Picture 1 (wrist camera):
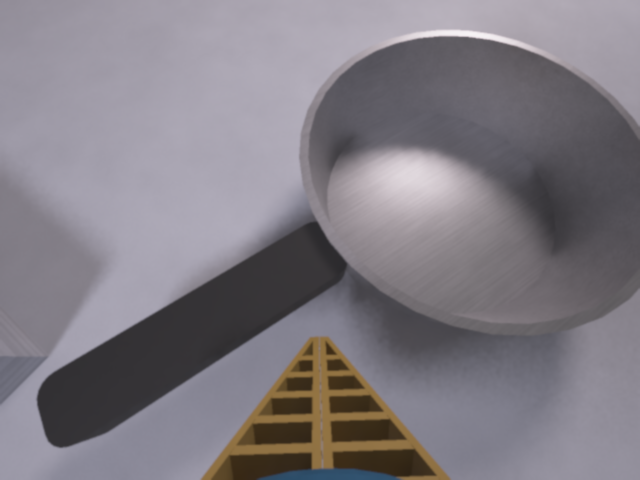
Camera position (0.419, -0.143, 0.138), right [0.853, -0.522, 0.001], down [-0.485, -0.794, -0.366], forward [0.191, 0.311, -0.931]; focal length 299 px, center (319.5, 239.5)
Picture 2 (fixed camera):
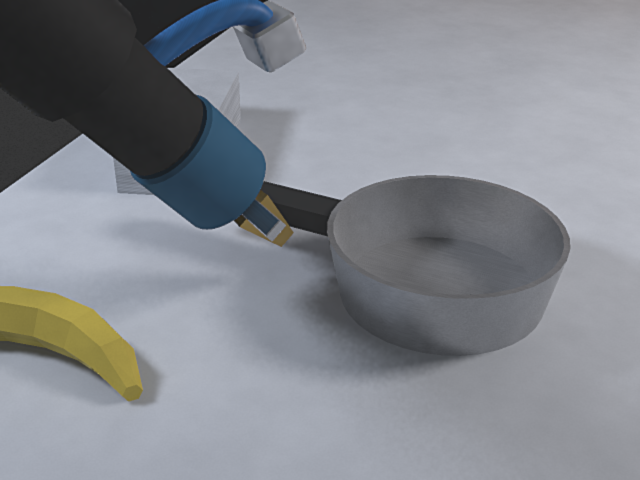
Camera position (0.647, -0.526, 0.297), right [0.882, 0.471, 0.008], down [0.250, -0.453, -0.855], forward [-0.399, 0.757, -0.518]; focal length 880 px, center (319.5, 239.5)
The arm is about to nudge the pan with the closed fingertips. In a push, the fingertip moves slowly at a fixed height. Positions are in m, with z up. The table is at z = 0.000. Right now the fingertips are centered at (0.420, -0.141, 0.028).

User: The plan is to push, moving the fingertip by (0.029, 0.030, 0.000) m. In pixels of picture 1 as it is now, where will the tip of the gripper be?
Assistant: (343, 241)

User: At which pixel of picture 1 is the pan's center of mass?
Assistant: (435, 195)

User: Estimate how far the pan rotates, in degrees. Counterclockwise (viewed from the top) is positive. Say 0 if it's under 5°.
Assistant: -10

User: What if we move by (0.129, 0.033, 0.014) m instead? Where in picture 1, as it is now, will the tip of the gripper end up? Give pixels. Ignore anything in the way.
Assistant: (543, 106)

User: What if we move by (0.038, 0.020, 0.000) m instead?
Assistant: (375, 248)

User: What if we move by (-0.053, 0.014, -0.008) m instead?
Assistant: (169, 398)

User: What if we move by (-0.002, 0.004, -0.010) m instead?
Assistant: (310, 345)

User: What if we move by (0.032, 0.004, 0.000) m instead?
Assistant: (388, 293)

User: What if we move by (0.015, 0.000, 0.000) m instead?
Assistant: (355, 327)
